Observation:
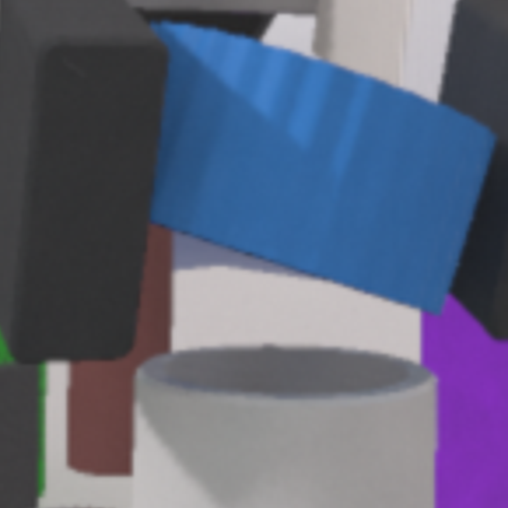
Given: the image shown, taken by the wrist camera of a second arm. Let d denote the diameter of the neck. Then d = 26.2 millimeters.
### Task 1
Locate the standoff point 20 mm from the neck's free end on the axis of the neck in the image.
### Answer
[291, 139]
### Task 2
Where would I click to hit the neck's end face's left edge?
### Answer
[142, 366]
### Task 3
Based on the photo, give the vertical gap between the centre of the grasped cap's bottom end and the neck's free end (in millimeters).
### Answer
10.0 mm
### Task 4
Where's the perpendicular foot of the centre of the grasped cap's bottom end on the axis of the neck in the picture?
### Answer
[289, 254]
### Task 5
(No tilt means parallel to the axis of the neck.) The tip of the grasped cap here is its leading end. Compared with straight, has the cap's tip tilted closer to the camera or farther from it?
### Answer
Closer to the camera.
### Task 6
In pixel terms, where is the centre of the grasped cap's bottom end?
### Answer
[264, 259]
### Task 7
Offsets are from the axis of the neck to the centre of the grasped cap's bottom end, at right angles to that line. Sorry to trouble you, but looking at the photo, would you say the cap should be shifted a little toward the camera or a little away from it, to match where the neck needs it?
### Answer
away
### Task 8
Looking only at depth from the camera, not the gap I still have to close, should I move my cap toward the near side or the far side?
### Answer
Toward the far side.
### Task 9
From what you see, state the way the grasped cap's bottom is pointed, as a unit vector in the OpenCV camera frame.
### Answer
[-0.31, 0.95, -0.10]
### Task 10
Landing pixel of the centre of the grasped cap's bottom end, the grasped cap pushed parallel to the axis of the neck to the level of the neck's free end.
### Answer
[262, 376]
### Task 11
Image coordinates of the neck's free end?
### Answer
[286, 369]
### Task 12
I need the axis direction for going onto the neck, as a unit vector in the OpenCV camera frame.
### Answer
[-0.02, 1.00, 0.03]
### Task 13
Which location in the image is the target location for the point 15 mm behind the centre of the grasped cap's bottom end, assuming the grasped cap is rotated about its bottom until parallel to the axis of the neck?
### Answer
[268, 82]
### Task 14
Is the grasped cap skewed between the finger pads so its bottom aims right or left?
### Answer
left
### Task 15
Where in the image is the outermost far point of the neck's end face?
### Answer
[286, 344]
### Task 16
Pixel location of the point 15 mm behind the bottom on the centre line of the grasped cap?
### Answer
[318, 92]
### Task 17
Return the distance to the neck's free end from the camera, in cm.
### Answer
15.3 cm
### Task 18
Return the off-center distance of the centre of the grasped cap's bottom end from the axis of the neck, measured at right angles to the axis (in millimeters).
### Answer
4.1 mm
